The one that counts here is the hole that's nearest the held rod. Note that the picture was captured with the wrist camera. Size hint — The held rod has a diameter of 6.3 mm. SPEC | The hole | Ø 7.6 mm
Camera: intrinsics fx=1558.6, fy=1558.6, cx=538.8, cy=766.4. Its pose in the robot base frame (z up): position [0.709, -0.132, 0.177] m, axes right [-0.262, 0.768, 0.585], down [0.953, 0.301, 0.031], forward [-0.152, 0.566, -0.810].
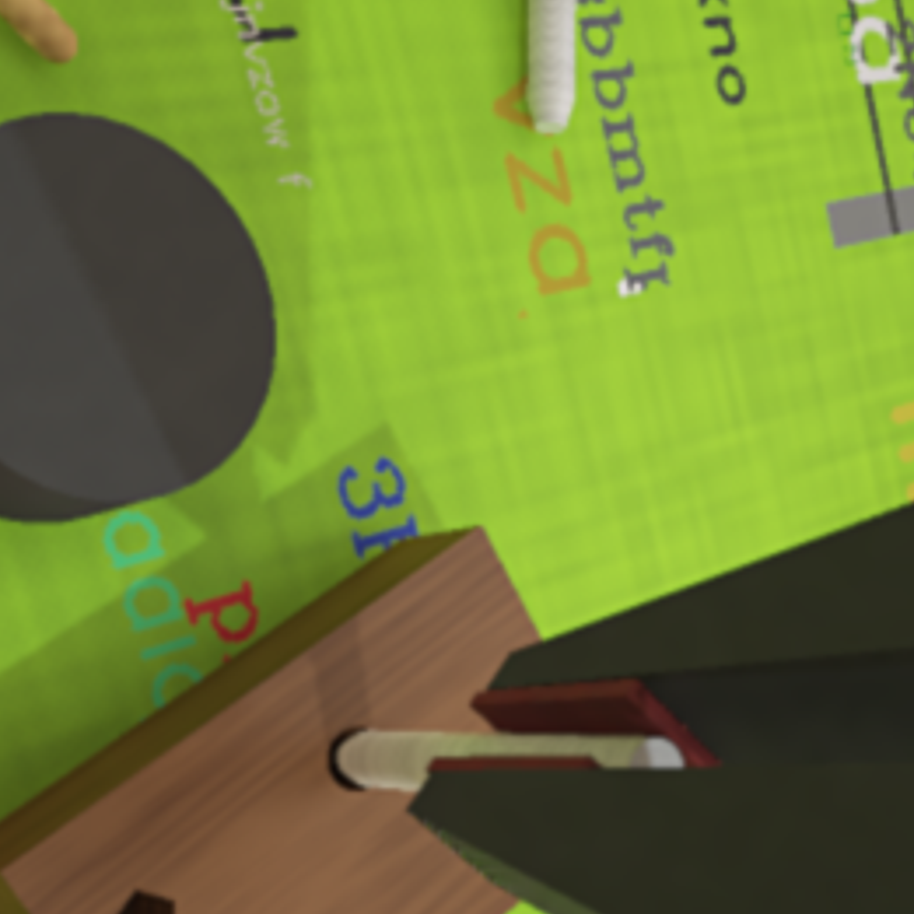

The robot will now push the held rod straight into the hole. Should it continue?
Yes. It's lined up and straight, so push it straight in.
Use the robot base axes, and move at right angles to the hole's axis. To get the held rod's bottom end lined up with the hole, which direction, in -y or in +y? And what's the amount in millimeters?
0.5 mm +y
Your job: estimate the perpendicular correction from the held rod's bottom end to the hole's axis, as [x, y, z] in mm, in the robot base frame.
[0.1, 0.5, 0.0]
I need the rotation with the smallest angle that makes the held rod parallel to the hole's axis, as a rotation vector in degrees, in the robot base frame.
[0, 0, 0]
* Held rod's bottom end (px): [353, 757]
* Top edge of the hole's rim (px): [357, 726]
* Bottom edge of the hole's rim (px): [354, 792]
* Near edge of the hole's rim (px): [326, 757]
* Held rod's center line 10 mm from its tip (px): [398, 760]
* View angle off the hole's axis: 29 degrees
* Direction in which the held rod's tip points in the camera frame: [-0.59, -0.03, 0.81]
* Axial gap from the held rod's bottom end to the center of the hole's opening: 0.2 mm
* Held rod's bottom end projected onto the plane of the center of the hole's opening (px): [352, 757]
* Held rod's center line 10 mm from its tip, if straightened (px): [398, 759]
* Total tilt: 0 degrees
